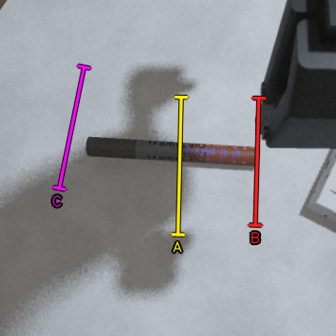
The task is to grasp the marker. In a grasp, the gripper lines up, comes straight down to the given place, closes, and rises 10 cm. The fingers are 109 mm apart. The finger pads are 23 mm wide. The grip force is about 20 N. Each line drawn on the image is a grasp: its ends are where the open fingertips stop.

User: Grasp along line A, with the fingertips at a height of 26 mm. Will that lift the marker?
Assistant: No.
